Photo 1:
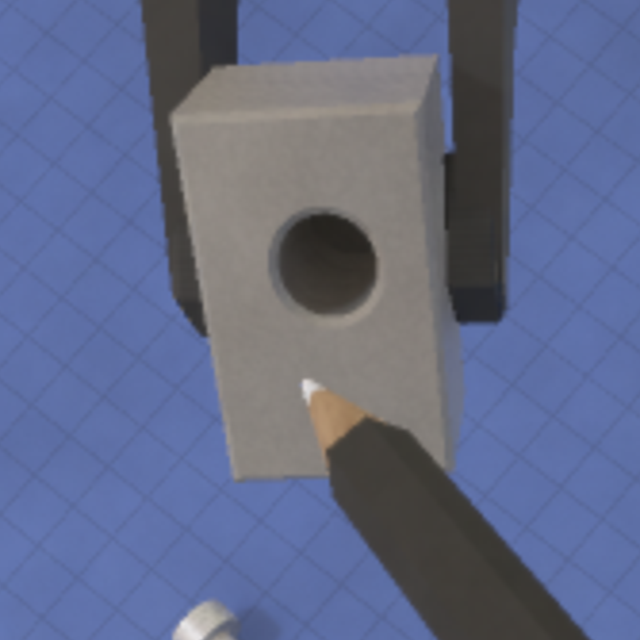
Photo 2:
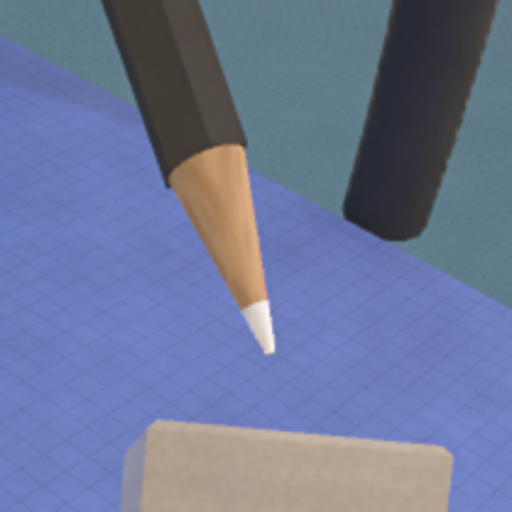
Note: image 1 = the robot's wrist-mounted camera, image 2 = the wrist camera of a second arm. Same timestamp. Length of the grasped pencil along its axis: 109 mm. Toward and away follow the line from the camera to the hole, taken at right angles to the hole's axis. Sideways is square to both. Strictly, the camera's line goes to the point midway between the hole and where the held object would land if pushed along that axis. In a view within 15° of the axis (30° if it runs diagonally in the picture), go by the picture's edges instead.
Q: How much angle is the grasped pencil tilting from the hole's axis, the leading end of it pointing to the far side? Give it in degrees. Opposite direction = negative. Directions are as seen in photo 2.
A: -1
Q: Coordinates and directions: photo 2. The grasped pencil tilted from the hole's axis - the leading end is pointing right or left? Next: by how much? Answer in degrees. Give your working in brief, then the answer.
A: Leading end at x=270, y=353
30 mm back along its center line: x=181, y=94
If it were straight, that would be at x=298, y=71
The difference has a component of 115.3 px left
At about 9.19 px/mm, that's 115.3 / 9.19 = 12.5 mm
Its tail end leans asin(12.5 / 30) = 25° that way, so its leading end points right
=> 25° right
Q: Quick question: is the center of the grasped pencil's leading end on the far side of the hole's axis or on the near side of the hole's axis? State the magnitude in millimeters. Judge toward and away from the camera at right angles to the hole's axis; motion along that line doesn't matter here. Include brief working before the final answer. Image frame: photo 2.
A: Photo 2: leading end at x=270, y=353, hole at x=255, y=443
Photo 1: leading end at x=306, y=383, hole at x=326, y=268
Let g be the gap along the axis, d the offset away from photo 2's camera, and s the offset to the right in photo 2
s ≈ 0.7 mm
In photo 2 it looks 10.0 mm out along the axis: 1.0 g - 0.08 d = 10.0
In photo 1 it looks 11.9 mm out along the axis: 0.3 g + 0.9 d + 0.32 s = 11.9
Solving: g = 10.8 mm, d = 9.4 mm
=> 9.4 mm to the far side
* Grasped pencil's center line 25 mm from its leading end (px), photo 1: x=381, y=477
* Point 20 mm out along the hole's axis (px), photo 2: x=275, y=244
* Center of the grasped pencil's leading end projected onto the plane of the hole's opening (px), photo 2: x=261, y=450
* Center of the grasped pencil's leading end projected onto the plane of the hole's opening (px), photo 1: x=317, y=351
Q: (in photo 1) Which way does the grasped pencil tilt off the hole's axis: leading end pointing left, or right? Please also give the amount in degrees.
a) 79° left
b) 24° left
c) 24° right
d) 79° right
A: b
